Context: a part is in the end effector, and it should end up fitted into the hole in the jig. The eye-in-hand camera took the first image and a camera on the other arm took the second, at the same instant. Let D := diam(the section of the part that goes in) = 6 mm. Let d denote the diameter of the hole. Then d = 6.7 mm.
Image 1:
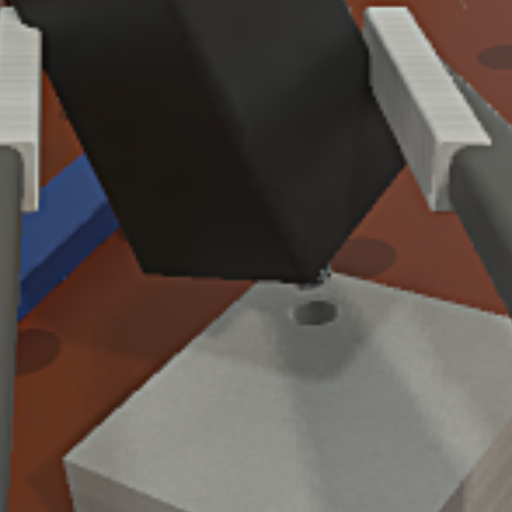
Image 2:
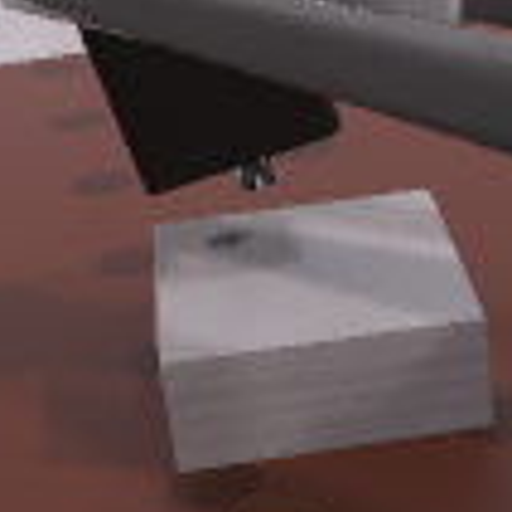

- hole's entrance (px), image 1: (314, 310)
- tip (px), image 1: (312, 278)
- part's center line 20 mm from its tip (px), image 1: (254, 158)
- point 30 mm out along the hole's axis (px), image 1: (283, 129)
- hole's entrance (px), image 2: (227, 237)
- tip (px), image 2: (260, 182)
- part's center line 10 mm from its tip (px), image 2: (239, 127)
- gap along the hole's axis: 11.7 mm
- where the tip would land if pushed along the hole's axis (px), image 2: (270, 250)
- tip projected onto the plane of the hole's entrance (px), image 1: (324, 349)
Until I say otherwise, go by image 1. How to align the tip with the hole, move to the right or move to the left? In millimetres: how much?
0.5 mm left
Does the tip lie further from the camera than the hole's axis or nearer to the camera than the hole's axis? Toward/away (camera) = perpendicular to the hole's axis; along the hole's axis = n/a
nearer
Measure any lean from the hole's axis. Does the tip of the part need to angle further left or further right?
Further left
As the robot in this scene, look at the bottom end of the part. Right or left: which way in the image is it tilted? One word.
right
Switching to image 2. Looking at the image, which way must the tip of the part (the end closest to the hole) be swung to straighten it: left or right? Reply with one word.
left
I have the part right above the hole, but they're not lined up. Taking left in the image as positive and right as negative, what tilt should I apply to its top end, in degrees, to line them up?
-12°
